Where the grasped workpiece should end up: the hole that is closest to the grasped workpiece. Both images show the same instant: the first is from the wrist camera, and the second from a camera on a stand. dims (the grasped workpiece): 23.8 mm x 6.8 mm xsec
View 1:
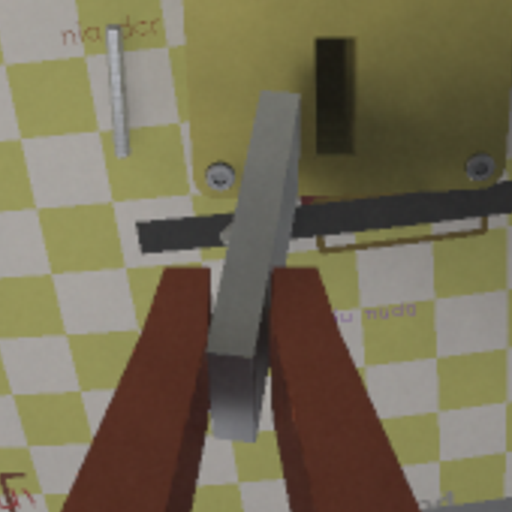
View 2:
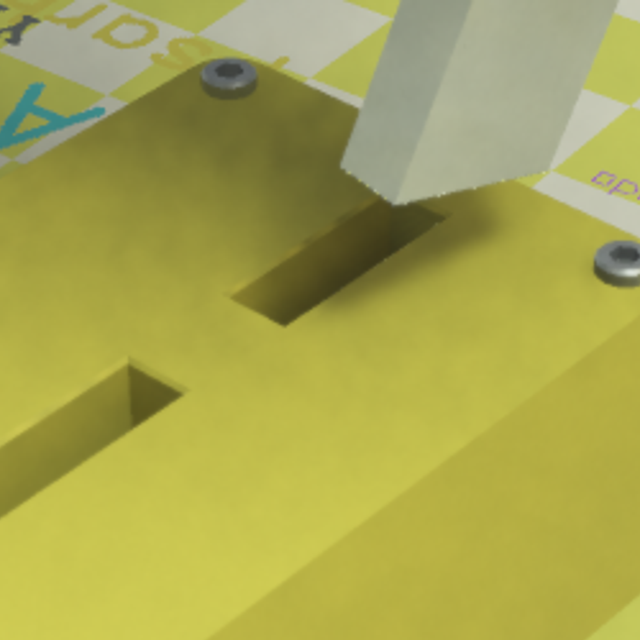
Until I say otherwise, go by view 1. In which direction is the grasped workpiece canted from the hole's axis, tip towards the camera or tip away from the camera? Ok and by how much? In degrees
17° towards
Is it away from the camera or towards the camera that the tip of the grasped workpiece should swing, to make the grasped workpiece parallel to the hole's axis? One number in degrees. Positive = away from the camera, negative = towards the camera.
17
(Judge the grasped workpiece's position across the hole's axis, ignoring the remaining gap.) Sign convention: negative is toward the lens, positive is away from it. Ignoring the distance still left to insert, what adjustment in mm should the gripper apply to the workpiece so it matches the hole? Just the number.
-1
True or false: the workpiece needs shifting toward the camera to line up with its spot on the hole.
True
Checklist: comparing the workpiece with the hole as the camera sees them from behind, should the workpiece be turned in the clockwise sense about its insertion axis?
No
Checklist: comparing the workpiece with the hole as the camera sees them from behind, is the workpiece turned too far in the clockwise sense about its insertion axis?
Yes
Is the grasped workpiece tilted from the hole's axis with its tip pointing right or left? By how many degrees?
11° right
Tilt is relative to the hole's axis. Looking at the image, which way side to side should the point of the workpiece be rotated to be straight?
Left
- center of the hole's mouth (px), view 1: (335, 97)
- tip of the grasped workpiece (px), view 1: (280, 140)
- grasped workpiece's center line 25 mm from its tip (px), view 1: (261, 244)
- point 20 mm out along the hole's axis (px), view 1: (344, 144)
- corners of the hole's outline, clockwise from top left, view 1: (316, 39), (354, 38), (353, 153), (316, 155)
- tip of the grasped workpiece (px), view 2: (446, 170)
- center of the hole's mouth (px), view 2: (339, 253)
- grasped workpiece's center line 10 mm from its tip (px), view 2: (484, 73)
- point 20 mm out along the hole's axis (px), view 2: (339, 70)
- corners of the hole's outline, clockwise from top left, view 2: (227, 293), (391, 187), (447, 213), (284, 323)
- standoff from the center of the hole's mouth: 13 mm
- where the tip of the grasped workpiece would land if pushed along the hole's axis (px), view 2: (442, 284)
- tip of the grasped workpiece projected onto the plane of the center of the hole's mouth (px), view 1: (278, 111)
